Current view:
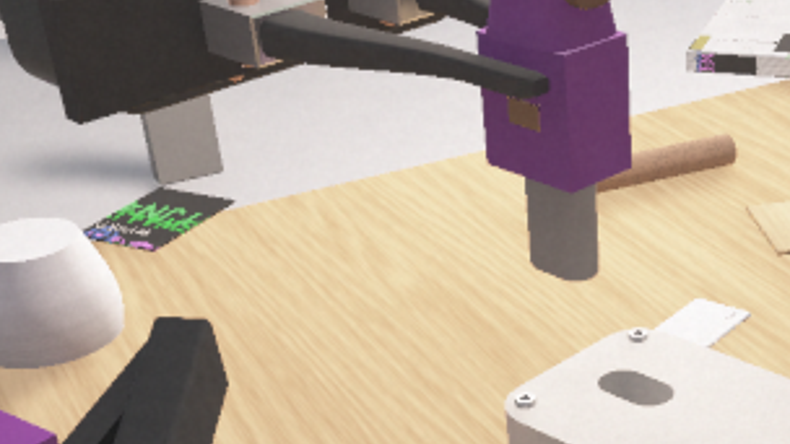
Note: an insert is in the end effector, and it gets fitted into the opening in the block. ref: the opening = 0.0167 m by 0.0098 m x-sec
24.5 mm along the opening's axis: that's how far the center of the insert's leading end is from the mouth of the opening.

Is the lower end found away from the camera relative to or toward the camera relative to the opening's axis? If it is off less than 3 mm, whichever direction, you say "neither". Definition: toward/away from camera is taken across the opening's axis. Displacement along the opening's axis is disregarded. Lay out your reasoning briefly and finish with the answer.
Lower end at (564, 267), opening at (635, 387)
Gap along the axis ≈ 24.5 mm
Pushed straight in, it lands at (571, 379)
Its miss has a component of 11.2 px away from the camera
Scale that way ≈ 2.57 px/mm
Offset = 11.2 / 2.57 = 4.4 mm
=> Away
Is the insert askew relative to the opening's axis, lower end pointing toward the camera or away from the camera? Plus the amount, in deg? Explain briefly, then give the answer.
If it were straight, the insert would be seen about 64° from end-on
It's seen about 65° from end-on
Its tail end leans 65 - 64 = 1° away from the camera, so its lower end points toward the camera
=> Toward, 1°
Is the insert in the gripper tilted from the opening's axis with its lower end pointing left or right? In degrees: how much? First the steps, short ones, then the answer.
Lower end at (564, 267)
30 mm back along its center line: (556, 115)
If it were straight, that would be at (555, 115)
The difference has a component of 0.9 px right
At about 5.62 px/mm, that's 0.9 / 5.62 = 0.2 mm
Its tail end leans asin(0.2 / 30) = 0° that way
=> 0°
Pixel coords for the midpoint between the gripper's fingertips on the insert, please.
(581, 72)
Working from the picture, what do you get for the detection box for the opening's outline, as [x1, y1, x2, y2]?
[597, 369, 674, 406]
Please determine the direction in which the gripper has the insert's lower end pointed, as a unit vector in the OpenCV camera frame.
[0.02, 0.85, 0.52]
